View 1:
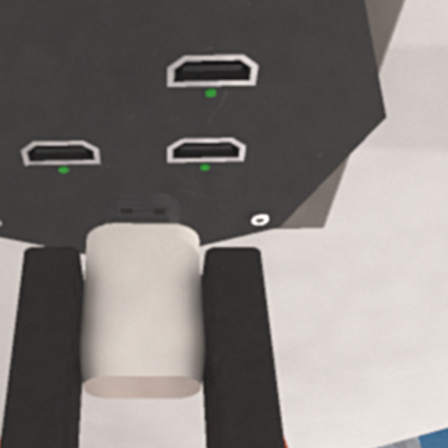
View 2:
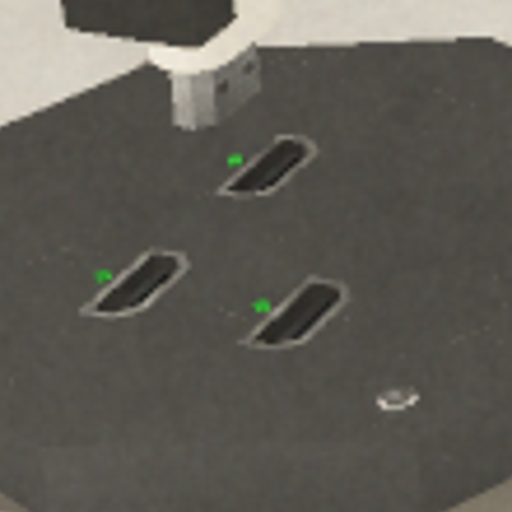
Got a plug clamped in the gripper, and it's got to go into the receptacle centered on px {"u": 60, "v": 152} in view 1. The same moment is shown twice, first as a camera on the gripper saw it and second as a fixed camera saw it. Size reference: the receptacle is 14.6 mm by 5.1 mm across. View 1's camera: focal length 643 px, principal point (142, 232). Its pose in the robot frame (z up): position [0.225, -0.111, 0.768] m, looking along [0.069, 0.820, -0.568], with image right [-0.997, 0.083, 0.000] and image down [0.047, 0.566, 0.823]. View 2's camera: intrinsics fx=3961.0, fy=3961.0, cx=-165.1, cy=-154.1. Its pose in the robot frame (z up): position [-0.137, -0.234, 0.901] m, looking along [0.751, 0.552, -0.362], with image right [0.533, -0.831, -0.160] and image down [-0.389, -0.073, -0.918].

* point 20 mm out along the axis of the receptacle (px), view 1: (53, 228)
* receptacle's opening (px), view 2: (272, 167)
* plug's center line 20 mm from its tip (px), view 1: (142, 289)
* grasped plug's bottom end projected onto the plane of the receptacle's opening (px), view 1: (142, 131)

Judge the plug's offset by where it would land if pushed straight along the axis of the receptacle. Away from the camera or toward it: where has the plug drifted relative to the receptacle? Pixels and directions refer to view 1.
Toward it

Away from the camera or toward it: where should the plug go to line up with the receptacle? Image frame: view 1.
Away from it
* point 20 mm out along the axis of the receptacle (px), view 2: (253, 24)
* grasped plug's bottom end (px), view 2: (222, 105)

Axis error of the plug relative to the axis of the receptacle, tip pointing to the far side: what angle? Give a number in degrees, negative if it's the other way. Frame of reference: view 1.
3

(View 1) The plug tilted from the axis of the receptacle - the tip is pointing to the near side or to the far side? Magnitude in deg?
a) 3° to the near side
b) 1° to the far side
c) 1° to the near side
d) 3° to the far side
d
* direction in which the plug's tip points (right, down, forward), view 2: [0.12, 0.91, 0.39]
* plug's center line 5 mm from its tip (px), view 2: (219, 68)
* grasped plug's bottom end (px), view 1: (143, 201)

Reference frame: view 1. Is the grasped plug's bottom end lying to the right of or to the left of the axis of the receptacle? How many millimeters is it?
17.4 mm right
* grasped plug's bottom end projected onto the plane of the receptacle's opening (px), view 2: (241, 241)
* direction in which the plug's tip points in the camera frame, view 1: [0.00, -0.79, 0.61]

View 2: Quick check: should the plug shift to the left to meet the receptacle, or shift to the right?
It should shift to the right.

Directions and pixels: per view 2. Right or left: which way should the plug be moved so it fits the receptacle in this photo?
right

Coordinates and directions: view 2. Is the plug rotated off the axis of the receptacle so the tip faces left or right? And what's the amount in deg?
2° left
